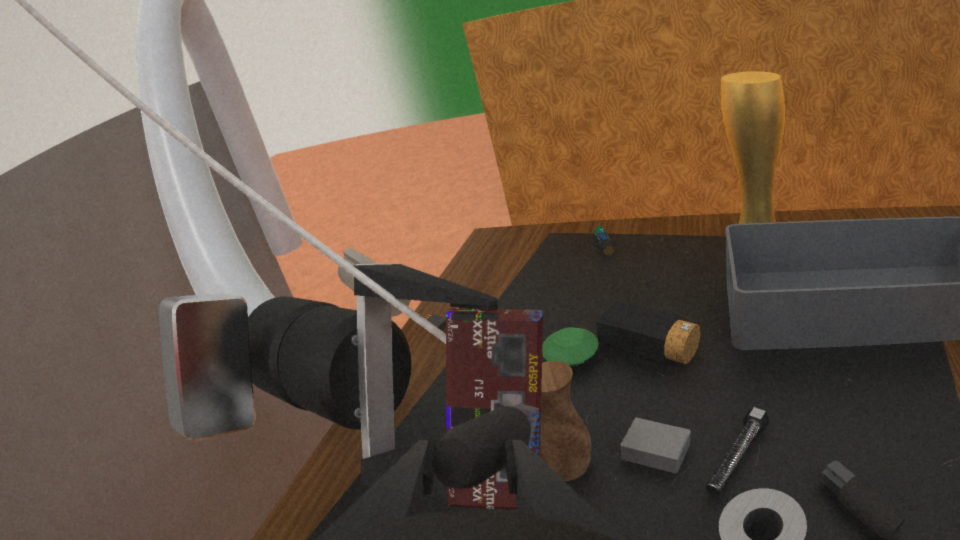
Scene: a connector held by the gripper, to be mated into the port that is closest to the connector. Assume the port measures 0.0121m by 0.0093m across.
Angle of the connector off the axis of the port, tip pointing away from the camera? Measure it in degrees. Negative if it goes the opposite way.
4
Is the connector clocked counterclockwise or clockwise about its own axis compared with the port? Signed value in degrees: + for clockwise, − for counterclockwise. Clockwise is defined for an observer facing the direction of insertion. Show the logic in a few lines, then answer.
Across its tip, its midline runs from (522, 439) to (530, 405)
Matched to the port, that would run from (525, 440) to (527, 405)
So it's rolled about 10° clockwise
=> 10
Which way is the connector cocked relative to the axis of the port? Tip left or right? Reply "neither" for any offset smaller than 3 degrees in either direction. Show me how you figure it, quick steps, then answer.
Tip at (526, 422)
50 mm back along its center line: (453, 463)
If it were straight, that would be at (520, 491)
The difference has a component of 70.8 px left
At about 4.31 px/mm, that's 70.8 / 4.31 = 16.4 mm
Its tail end leans asin(16.4 / 50) = 19° that way, so its tip points right
=> right
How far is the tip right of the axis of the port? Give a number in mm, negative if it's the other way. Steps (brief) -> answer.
Tip at (526, 422), port at (511, 411)
Gap along the axis ≈ 11.1 mm
Pushed straight in, it lands at (527, 412)
Its miss has a component of 16.2 px right
Scale that way ≈ 2.95 px/mm
Offset = 16.2 / 2.95 = 5.5 mm
=> 5.5
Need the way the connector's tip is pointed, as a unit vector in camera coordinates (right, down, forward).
[0.42, 0.07, 0.90]
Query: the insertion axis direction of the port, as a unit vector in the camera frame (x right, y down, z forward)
[0.11, -0.04, 0.99]
